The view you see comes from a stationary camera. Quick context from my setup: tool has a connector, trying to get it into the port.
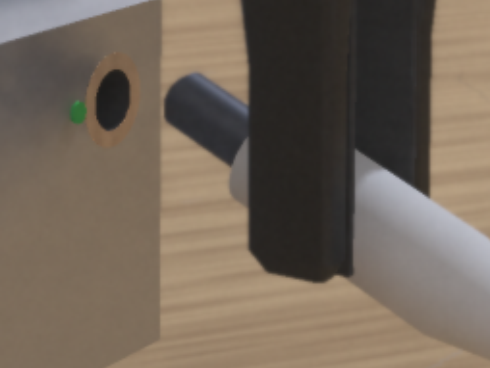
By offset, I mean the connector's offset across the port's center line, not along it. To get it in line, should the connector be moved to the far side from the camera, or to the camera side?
To the camera side, 3.3 mm.
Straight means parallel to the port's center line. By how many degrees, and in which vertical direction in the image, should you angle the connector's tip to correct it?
21.7° down
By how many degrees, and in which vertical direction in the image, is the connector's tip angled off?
21.7° up
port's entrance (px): [112, 99]
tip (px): [178, 93]
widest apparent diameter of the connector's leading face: 42 px
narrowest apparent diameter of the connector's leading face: 21 px
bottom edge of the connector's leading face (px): [168, 112]
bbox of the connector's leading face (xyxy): [163, 75, 192, 112]
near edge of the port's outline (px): [95, 97]
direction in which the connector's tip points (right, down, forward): [-0.71, -0.44, 0.55]
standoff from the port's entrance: 4.8 mm
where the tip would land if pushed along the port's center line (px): [134, 86]
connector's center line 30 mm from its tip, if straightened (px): [475, 143]
